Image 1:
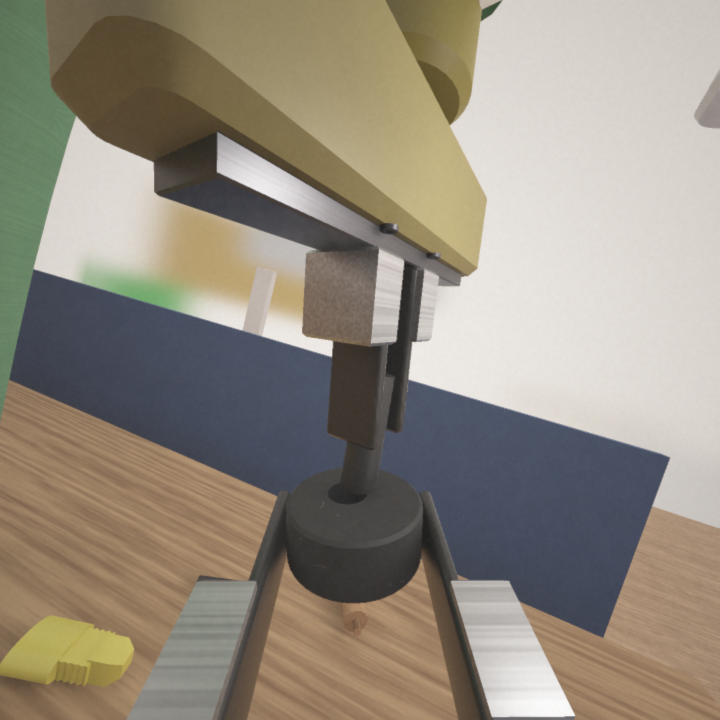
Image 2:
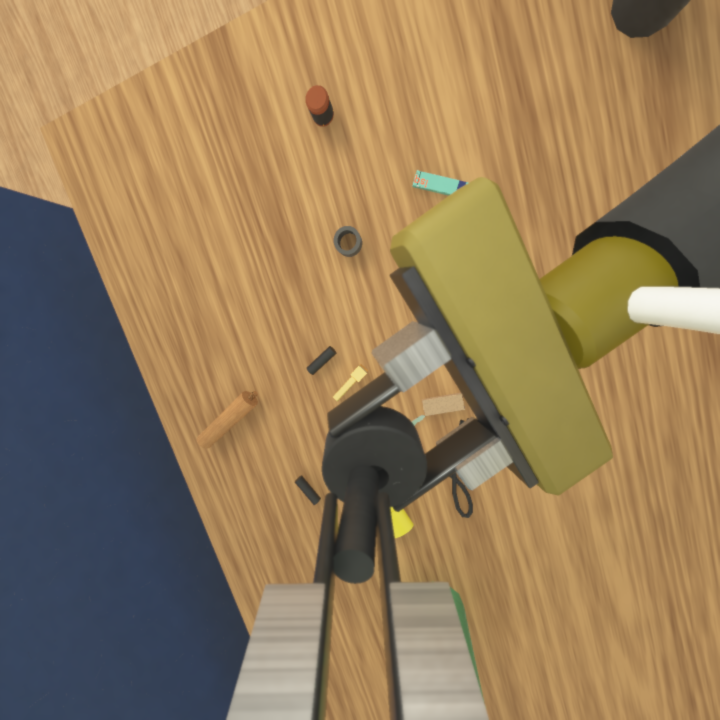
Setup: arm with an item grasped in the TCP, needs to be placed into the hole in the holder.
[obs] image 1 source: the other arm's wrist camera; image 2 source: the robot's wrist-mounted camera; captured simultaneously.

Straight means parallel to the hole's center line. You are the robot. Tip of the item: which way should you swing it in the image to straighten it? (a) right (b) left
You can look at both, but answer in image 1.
a
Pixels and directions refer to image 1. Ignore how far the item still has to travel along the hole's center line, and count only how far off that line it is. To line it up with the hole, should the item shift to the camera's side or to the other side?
the camera's side
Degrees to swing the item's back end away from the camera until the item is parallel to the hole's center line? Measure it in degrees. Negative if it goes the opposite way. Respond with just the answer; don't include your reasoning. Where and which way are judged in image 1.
-2
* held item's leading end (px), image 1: (358, 484)
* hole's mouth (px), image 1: (347, 492)
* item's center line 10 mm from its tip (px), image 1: (362, 458)
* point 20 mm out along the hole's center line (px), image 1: (347, 438)
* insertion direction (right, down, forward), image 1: [-0.01, 0.99, 0.11]
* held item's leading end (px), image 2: (363, 478)
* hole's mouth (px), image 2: (372, 478)
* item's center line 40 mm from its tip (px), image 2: (353, 563)
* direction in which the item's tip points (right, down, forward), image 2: [0.09, -0.27, 0.96]
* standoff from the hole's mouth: 1.7 mm
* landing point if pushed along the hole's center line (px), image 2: (363, 475)
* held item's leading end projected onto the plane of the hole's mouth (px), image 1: (358, 488)
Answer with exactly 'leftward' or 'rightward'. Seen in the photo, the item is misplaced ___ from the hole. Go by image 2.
leftward
